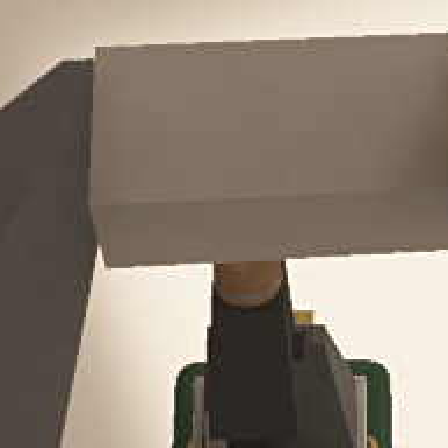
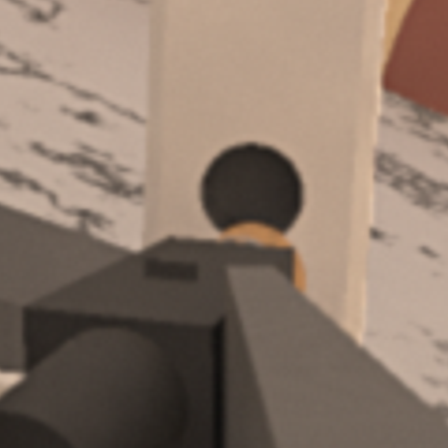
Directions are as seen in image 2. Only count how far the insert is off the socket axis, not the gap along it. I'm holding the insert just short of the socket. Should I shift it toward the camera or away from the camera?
I should shift it toward the camera.
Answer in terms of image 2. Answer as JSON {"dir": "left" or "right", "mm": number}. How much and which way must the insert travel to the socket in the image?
{"dir": "left", "mm": 2}
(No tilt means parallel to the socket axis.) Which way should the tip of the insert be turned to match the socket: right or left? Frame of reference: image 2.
Left
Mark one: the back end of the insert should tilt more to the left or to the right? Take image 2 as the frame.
right
